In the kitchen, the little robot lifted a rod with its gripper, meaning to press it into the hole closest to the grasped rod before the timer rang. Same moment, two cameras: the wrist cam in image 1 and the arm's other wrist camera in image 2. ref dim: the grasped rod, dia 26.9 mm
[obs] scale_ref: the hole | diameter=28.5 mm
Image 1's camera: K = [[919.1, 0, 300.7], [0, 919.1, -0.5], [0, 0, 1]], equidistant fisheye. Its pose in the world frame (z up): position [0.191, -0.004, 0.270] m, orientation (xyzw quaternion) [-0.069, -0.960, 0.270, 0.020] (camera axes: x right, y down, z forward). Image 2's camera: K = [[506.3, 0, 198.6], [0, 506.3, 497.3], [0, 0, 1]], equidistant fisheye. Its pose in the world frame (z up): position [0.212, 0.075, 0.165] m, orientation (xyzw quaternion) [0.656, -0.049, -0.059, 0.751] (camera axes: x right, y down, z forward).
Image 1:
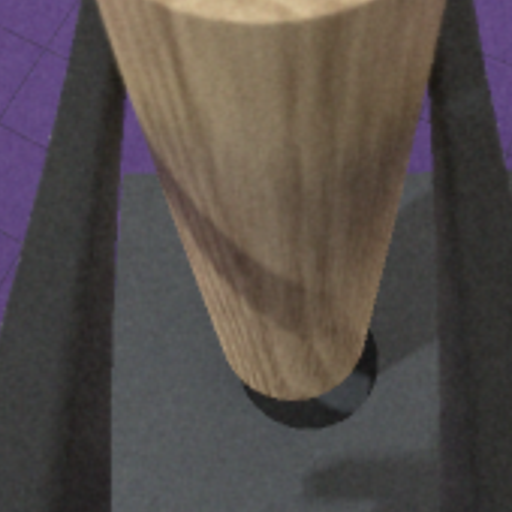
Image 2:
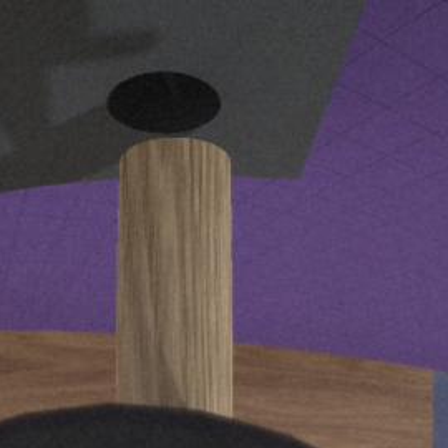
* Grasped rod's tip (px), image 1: [293, 330]
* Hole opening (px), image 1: [308, 361]
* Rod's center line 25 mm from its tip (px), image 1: [290, 293]
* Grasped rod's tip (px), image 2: [175, 163]
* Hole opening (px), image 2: [163, 105]
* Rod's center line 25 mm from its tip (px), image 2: [174, 254]
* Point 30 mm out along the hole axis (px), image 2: [160, 204]
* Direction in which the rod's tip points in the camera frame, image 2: [0.00, -0.98, -0.19]
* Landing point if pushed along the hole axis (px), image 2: [176, 111]
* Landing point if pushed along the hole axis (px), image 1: [293, 345]
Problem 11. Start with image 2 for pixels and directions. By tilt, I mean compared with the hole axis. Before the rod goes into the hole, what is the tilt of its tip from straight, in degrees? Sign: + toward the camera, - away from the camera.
+3°
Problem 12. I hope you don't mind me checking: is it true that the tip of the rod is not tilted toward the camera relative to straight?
No
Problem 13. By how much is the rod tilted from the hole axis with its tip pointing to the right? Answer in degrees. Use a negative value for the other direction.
-1
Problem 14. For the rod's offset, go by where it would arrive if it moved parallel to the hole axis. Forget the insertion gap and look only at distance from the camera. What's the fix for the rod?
Move it toward the camera.
